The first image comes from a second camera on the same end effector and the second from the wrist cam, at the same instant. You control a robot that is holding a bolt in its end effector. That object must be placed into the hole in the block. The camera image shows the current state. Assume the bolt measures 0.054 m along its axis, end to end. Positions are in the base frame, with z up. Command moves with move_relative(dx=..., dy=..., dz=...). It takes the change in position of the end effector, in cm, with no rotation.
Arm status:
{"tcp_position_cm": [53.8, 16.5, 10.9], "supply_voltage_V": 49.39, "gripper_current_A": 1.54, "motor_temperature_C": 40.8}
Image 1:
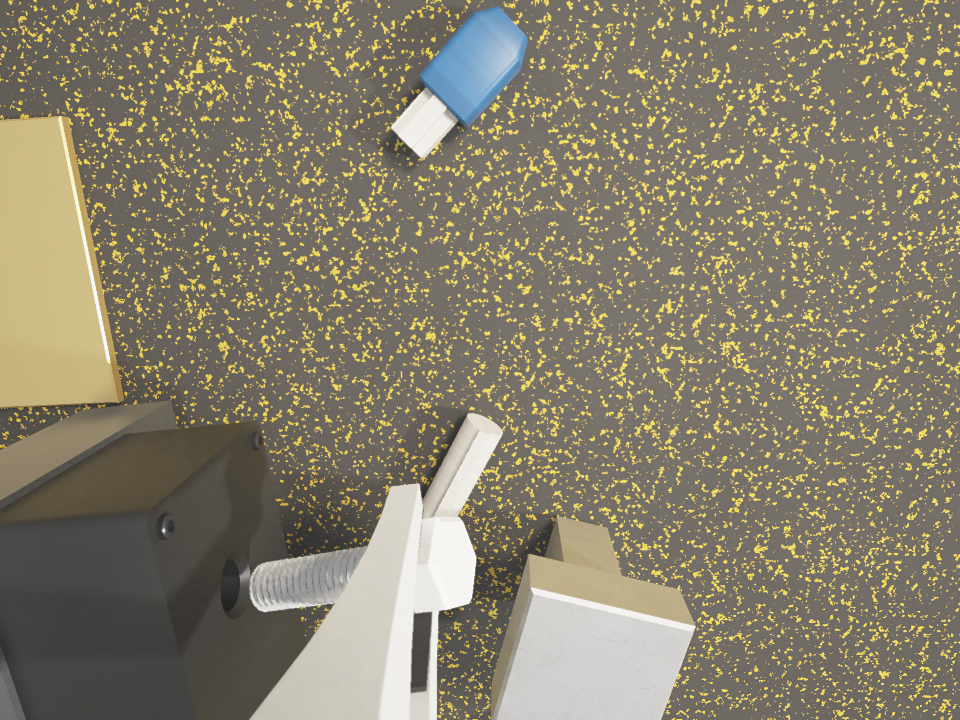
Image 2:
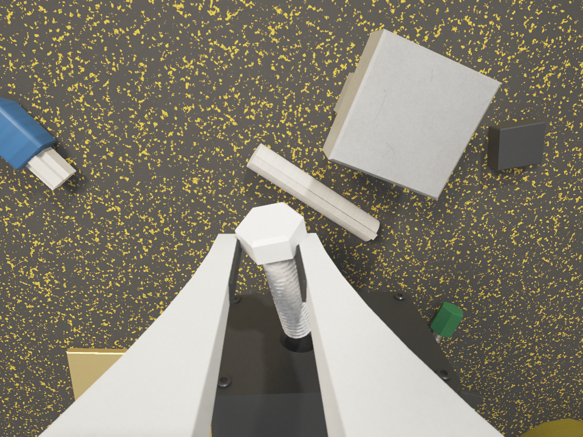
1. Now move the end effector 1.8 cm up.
move_relative(dx=0.0, dy=0.0, dz=1.8)

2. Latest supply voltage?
49.39 V
